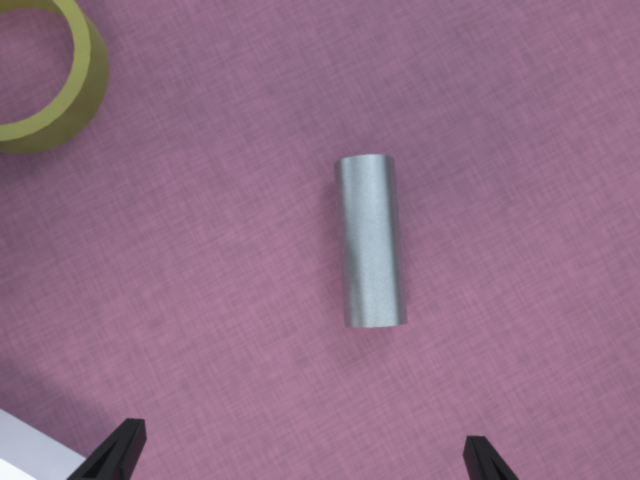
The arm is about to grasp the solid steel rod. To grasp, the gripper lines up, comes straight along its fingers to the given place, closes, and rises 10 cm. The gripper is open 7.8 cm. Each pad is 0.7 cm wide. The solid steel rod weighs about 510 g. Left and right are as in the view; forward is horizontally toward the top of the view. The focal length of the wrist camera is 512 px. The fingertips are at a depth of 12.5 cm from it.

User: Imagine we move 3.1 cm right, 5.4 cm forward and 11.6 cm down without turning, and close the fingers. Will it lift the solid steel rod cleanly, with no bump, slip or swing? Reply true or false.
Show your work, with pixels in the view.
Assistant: Open fingertips: (293, 248) and (454, 257)
Their height above the table: 2.9 cm
Way in: clear.
The fingers overlap it by 0.5 cm from their tips.
They meet a corner or a slope.
That's too steep for friction to hold.
Answer: false
